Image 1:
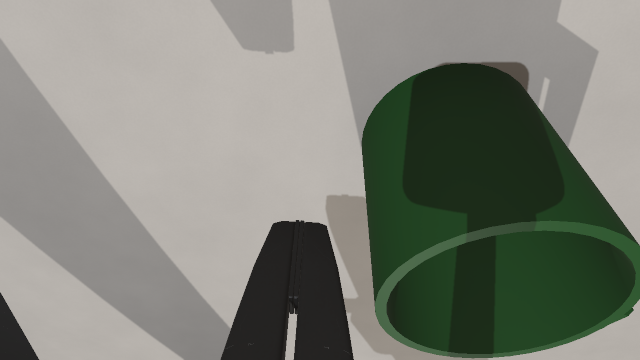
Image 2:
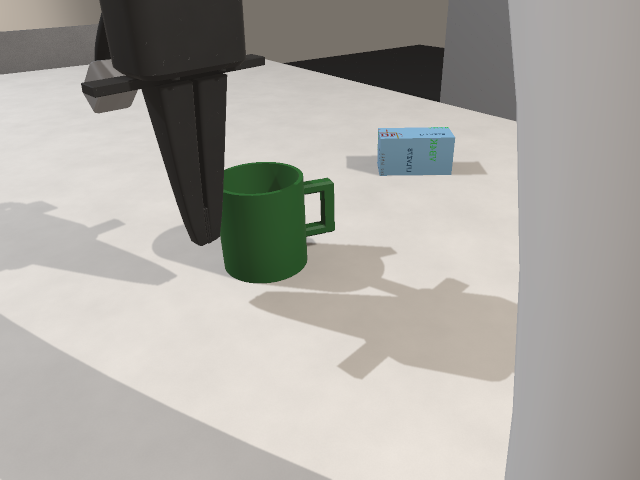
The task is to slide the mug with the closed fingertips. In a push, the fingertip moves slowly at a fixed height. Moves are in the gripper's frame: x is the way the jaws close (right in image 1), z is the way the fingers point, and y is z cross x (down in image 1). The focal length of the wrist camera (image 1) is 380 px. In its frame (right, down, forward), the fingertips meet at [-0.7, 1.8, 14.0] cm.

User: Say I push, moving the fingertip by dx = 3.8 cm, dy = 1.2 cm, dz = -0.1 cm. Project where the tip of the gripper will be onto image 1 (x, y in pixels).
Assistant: [398, 253]

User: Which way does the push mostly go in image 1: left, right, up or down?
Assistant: right

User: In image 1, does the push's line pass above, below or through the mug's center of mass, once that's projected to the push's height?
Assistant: Below it

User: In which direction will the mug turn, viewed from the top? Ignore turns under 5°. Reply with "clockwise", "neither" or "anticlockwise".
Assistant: anticlockwise

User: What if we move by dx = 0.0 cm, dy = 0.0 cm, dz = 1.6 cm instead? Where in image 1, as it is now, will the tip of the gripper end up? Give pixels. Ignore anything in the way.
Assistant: [304, 196]

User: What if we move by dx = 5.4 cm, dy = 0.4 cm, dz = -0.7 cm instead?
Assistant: [447, 259]

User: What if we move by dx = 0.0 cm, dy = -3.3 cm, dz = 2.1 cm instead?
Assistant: [303, 120]

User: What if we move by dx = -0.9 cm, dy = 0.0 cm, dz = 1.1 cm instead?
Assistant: [278, 204]

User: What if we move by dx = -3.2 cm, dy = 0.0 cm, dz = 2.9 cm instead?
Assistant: [227, 171]
